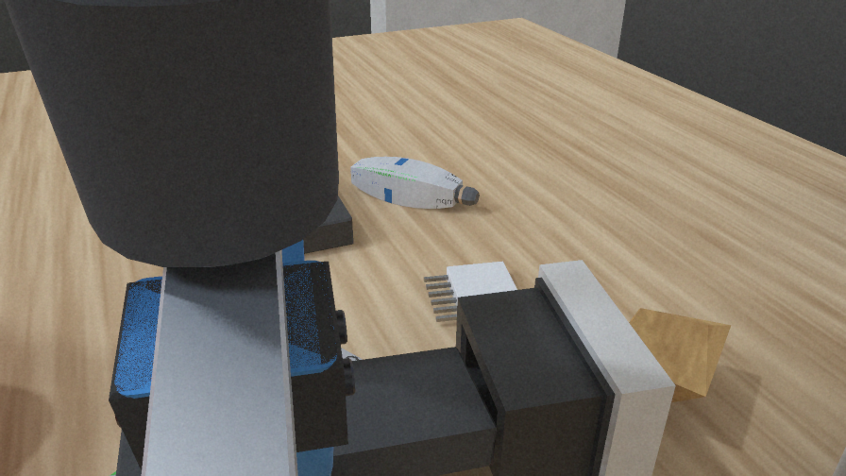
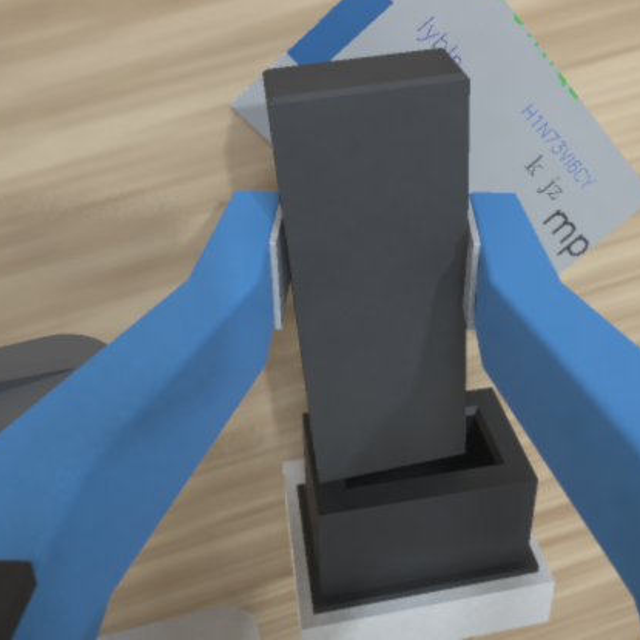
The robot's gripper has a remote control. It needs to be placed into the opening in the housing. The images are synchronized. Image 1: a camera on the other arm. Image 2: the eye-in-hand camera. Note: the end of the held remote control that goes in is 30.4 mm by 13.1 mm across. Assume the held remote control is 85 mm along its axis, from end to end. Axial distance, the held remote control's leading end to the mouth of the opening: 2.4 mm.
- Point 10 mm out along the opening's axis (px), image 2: (415, 409)
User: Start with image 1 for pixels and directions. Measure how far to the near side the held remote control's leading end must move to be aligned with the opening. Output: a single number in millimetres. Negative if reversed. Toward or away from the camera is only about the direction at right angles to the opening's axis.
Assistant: -5.4
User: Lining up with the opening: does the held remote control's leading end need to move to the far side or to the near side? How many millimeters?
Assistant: 5.4 mm to the far side
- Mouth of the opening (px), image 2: (414, 444)
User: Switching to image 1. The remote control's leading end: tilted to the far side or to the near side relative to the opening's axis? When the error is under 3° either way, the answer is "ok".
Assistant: Far side
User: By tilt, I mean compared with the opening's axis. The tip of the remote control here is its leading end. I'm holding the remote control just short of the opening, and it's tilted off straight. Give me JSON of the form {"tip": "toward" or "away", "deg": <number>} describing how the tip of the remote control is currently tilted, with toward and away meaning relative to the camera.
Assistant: {"tip": "away", "deg": 5.4}
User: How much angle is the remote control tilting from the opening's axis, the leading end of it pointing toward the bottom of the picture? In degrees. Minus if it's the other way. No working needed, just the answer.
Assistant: -0.4
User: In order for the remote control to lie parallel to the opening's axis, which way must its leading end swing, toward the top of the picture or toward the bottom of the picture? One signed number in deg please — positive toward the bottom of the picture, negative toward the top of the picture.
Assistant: 0.4
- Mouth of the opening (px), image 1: (476, 388)
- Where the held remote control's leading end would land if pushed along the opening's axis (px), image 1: (483, 401)
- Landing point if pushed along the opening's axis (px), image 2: (386, 453)
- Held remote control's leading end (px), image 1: (474, 402)
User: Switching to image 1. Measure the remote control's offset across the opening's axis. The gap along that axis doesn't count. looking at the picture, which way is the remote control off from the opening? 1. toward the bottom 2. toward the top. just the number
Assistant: 1
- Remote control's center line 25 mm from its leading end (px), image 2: (381, 357)
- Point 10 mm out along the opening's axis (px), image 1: (440, 393)
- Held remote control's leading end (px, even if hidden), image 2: (386, 445)
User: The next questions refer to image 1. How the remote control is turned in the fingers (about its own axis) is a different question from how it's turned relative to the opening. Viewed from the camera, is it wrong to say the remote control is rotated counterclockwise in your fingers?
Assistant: No
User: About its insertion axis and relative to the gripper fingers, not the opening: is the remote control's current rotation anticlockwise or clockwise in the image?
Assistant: anticlockwise
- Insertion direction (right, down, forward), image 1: [0.98, -0.10, 0.19]
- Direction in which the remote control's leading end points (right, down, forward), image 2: [0.05, 0.86, 0.50]
